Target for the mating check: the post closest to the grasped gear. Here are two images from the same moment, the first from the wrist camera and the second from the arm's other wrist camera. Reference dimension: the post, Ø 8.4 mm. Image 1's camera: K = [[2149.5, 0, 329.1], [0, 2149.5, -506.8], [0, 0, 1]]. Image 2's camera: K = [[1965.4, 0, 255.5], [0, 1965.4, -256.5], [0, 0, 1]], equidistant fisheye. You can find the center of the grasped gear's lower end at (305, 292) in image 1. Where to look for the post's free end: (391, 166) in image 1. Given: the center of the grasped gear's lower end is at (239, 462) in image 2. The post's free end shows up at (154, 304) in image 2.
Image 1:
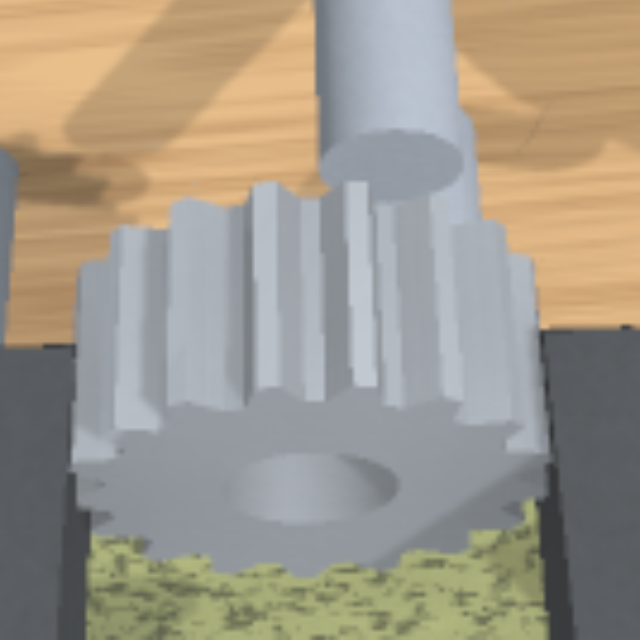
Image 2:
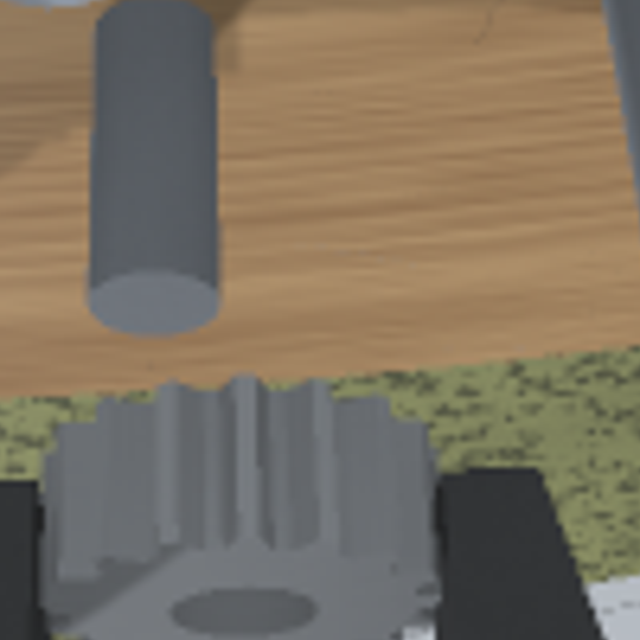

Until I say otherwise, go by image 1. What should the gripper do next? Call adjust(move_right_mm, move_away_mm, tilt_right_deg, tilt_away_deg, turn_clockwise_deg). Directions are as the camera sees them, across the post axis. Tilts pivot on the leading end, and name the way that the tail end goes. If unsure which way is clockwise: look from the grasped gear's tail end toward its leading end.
adjust(5.0, 4.3, 0, 0, 0)
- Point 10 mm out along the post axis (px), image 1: (400, 336)
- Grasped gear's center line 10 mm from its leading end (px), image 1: (310, 485)
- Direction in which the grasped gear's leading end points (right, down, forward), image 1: [-0.03, -0.70, 0.71]
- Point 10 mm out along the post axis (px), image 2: (154, 447)
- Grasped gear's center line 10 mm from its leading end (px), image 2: (244, 610)
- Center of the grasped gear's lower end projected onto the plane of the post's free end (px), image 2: (236, 334)
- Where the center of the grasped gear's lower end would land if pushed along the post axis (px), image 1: (302, 133)
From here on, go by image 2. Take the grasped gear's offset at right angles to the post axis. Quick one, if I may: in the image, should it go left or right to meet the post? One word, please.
left
